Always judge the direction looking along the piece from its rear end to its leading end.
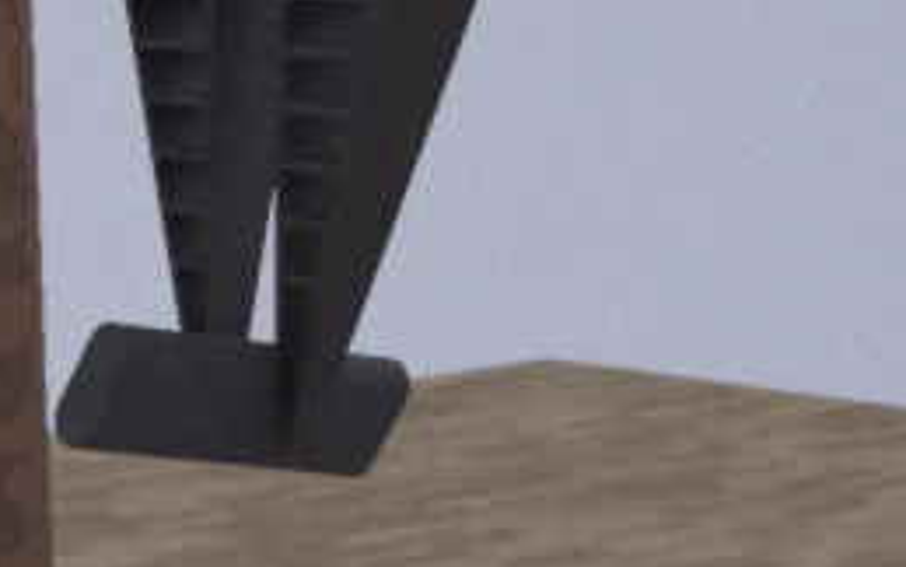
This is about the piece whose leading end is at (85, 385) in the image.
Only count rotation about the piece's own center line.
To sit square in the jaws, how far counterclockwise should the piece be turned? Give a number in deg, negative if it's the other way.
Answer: -24

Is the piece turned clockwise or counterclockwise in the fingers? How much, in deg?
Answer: Counterclockwise, 24 deg
